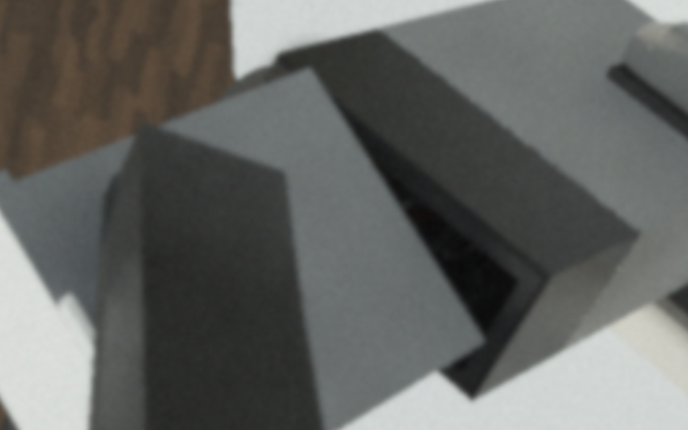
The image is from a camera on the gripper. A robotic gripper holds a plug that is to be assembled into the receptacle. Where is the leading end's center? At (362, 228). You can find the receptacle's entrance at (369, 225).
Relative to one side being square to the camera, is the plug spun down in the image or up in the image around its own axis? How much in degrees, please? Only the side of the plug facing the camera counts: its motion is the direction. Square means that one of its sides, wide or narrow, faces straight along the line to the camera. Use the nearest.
up, 8 degrees
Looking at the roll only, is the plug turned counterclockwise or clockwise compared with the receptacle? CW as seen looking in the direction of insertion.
clockwise
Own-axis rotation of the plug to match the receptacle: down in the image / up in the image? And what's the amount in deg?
up, 22 degrees
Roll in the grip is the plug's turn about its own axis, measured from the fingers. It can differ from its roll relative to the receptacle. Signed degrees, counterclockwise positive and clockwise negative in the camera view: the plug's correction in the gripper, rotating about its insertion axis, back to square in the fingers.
22°
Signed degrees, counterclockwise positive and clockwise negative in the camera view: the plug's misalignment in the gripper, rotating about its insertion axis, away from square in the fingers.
-22°
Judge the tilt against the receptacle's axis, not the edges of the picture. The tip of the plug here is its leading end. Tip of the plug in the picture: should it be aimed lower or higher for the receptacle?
lower
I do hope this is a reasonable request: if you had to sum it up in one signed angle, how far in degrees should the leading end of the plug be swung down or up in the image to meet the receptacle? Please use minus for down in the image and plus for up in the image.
-3°
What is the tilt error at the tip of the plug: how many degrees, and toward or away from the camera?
5° toward the camera
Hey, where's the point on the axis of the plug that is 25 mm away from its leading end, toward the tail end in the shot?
(96, 360)
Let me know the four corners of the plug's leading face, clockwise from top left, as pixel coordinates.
(246, 124), (312, 66), (487, 339), (411, 387)
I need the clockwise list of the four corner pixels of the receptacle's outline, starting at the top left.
(280, 83), (520, 280), (462, 373), (233, 176)
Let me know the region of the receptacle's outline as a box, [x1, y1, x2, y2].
[233, 83, 520, 373]
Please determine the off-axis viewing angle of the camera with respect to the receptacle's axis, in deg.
36 degrees
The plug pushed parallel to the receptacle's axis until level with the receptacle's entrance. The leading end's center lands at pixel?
(370, 225)
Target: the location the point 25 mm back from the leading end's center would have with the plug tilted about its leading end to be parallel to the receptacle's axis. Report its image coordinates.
(112, 325)
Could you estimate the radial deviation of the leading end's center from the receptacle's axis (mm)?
0 mm
